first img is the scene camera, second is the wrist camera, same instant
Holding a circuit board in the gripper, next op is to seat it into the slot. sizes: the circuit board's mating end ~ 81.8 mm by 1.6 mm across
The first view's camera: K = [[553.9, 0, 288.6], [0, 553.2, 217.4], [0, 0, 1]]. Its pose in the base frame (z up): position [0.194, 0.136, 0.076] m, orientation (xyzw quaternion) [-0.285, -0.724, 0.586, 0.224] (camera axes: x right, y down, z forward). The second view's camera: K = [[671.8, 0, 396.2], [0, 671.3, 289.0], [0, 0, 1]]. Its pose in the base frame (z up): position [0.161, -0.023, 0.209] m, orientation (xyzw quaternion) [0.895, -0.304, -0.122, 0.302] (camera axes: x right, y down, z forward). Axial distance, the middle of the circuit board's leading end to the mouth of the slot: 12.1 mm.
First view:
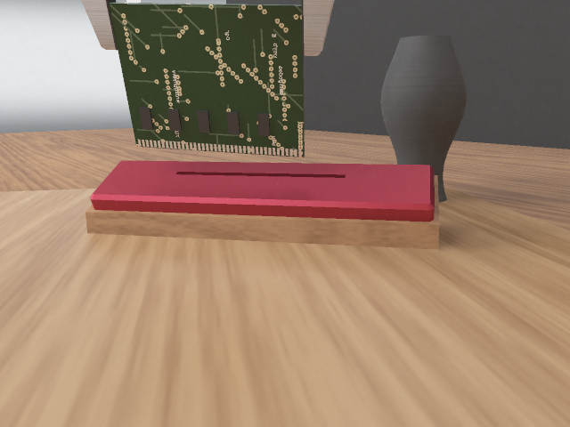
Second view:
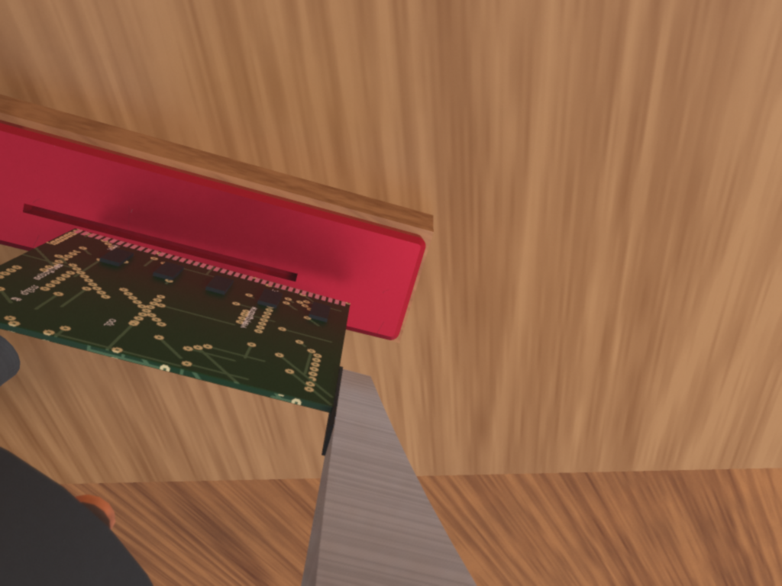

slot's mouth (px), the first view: (258, 174)
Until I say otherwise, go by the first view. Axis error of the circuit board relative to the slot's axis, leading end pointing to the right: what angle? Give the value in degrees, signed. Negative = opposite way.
-4
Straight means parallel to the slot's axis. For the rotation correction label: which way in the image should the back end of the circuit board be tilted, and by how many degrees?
Left, 4°
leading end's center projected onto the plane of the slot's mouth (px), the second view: (221, 259)
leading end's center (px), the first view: (218, 151)
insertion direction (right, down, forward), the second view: [-0.08, -0.26, 0.96]
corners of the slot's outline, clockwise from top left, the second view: (26, 204), (295, 273), (293, 281), (25, 212)
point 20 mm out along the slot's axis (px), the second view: (146, 258)
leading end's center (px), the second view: (215, 268)
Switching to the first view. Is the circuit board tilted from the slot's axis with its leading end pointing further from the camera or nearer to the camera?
nearer
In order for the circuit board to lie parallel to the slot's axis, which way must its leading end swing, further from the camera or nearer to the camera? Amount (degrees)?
further, 2 deg
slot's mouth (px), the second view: (164, 243)
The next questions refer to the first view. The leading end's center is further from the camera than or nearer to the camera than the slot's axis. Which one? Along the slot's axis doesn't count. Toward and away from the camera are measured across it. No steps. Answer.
further
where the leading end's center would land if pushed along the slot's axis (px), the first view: (222, 173)
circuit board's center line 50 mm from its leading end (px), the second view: (159, 330)
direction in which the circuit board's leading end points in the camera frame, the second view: [-0.01, -0.31, 0.95]
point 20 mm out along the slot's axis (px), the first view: (252, 136)
